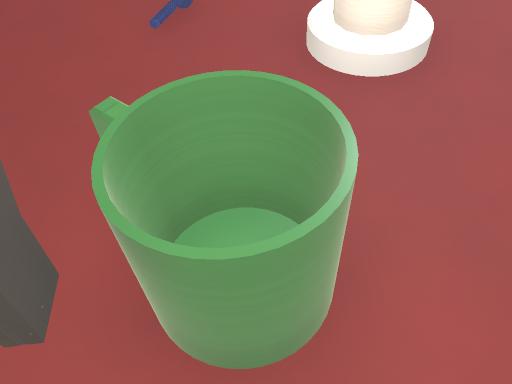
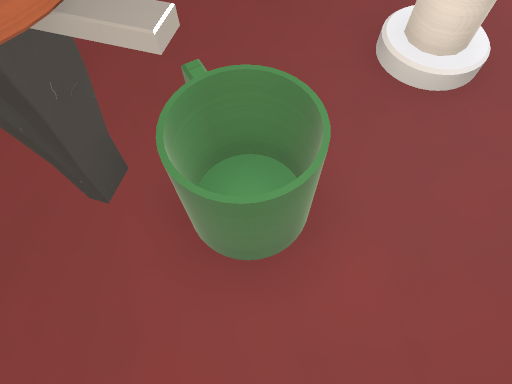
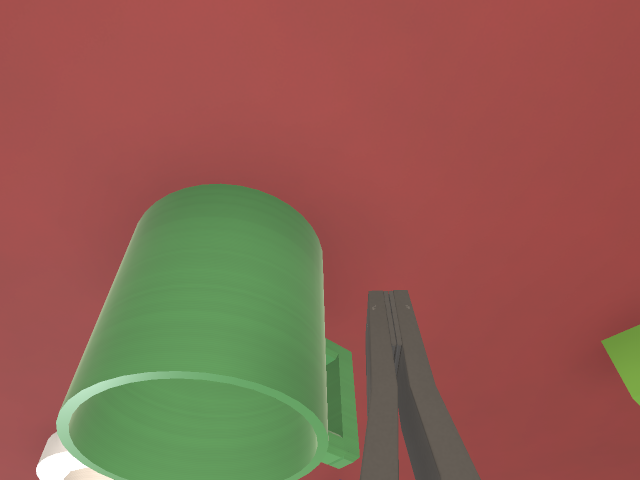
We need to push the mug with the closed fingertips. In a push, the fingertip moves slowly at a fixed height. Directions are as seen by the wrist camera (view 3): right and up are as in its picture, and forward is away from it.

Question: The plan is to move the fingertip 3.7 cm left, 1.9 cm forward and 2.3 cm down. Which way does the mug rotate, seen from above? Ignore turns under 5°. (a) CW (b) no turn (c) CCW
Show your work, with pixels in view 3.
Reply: The push goes from [385, 315] to [264, 374].
In view 3, it goes mostly left.
The center of mass is at [230, 328]. Projected to the push's height, it's at [220, 398].
The push's line passes through the center of mass.
Pushing left, through the center of mass, slides it with almost no turn.
Answer: b

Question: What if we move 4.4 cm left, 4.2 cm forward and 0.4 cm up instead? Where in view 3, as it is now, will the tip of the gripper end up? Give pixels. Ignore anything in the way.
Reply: [253, 286]

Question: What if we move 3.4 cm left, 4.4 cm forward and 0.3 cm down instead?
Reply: [279, 305]

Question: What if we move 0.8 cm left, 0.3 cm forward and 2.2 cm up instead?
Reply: [356, 239]
